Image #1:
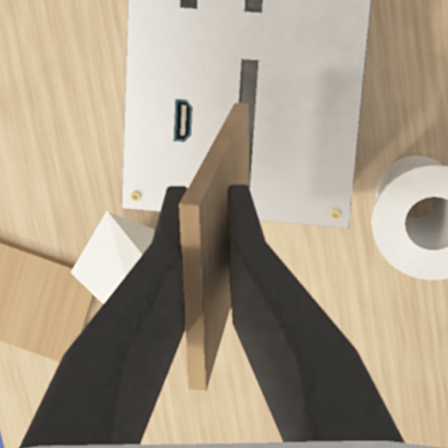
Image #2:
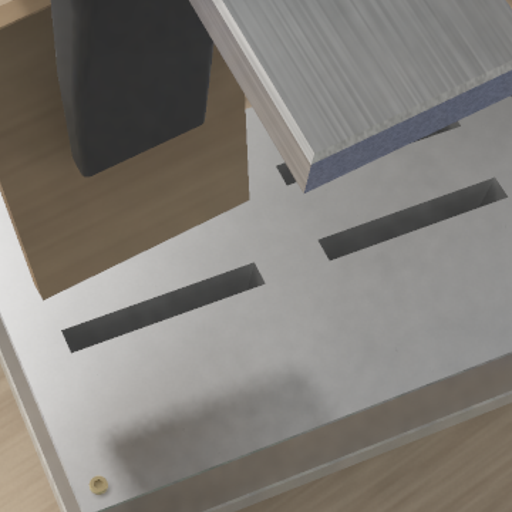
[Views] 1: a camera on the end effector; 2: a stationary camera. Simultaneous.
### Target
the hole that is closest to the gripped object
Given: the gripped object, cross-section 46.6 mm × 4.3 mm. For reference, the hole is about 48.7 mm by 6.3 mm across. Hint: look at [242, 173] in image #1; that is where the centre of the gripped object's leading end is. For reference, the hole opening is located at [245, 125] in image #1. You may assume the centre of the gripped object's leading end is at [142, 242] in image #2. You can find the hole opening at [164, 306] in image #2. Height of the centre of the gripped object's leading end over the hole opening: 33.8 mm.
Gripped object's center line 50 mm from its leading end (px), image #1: [211, 255]
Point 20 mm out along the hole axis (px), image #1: [242, 139]
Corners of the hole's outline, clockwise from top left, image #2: [61, 330], [254, 262], [265, 283], [71, 353]
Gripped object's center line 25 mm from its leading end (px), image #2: [127, 165]
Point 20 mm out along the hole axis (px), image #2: [169, 261]
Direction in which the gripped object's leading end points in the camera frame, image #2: [0.13, 0.46, 0.88]
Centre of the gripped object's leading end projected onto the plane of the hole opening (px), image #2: [137, 322]
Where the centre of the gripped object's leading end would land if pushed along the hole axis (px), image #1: [248, 145]

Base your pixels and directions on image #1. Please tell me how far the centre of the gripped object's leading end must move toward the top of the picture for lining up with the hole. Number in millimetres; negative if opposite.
+7.4

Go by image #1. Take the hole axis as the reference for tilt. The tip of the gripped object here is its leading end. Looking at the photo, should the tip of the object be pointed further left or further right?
It should be pointed further left.

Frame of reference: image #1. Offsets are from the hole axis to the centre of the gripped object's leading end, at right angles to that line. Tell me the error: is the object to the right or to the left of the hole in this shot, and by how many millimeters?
To the right, 1.0 millimeters

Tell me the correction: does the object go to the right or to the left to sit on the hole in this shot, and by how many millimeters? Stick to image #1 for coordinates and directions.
To the left, 1.0 millimeters

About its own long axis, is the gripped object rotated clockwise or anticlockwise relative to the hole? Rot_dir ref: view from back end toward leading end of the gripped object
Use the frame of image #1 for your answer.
Anticlockwise

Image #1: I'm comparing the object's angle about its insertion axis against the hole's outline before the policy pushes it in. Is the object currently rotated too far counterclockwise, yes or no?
Yes.

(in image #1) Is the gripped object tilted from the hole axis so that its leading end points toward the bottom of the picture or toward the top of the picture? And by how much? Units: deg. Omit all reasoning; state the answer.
Up, 6.6°

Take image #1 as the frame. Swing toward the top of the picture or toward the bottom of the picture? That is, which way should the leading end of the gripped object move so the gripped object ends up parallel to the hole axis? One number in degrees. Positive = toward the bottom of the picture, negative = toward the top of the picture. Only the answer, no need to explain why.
+6.6
